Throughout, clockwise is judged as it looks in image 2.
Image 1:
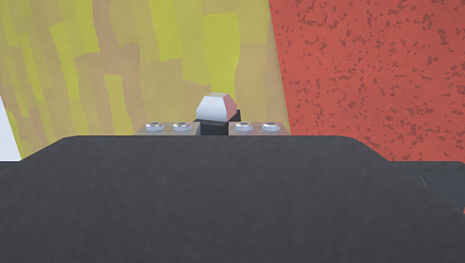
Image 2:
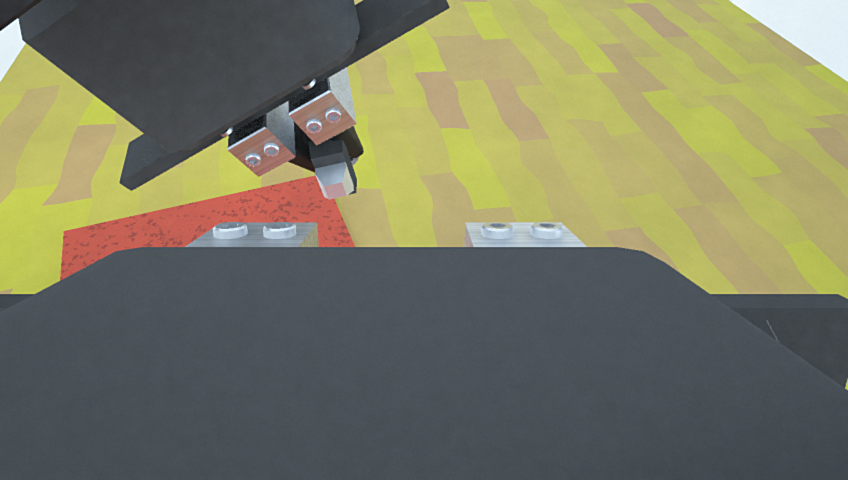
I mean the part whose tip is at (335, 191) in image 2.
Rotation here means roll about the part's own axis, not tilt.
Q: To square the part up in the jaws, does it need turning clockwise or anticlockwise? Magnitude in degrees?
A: 18 degrees anticlockwise
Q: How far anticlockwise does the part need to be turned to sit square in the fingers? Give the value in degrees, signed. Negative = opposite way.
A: 18
